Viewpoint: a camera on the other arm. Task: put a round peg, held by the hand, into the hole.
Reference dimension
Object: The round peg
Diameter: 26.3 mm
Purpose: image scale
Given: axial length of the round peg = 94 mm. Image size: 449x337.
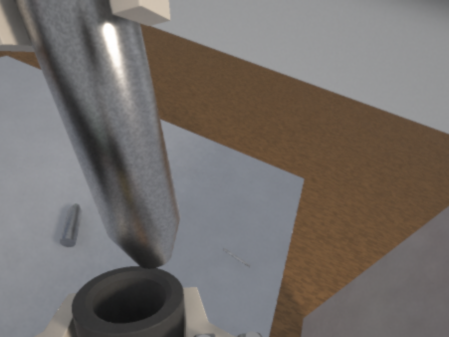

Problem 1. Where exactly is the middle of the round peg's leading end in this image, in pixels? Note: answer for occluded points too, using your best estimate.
[154, 257]

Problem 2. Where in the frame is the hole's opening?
[129, 293]

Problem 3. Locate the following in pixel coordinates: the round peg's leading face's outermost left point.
[137, 262]

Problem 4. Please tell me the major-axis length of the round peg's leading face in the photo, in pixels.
35 px

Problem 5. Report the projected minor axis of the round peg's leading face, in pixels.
20 px

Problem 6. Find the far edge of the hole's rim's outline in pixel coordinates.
[129, 274]

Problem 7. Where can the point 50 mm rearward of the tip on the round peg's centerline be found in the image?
[112, 118]

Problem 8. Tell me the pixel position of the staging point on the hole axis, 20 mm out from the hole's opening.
[124, 244]

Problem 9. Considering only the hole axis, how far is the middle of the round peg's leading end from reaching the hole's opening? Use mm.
9.6 mm

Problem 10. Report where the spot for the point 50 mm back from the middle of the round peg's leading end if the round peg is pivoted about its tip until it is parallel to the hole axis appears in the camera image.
[145, 113]

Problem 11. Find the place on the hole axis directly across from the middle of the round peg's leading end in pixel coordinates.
[127, 270]

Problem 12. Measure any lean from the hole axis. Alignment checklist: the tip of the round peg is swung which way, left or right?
right

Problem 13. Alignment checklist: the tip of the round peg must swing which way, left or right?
left

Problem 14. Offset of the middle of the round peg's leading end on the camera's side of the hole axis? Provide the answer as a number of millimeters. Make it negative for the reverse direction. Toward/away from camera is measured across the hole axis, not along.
-7.8

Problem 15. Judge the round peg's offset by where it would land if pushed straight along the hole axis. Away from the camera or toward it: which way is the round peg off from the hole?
away

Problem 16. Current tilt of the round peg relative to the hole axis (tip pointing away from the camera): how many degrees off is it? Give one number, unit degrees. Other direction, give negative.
6

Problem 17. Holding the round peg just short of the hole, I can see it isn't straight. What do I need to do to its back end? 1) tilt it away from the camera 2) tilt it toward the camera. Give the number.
1
